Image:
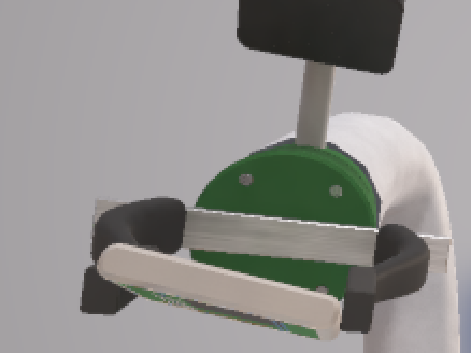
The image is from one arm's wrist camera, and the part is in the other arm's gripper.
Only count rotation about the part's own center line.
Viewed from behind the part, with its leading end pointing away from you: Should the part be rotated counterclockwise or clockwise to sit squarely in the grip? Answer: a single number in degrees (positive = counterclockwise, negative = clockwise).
-10
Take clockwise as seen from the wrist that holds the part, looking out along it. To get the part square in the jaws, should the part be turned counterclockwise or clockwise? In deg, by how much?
Clockwise, 10 degrees
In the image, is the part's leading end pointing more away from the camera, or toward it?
Toward
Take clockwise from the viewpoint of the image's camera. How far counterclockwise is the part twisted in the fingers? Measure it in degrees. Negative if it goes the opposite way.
-10
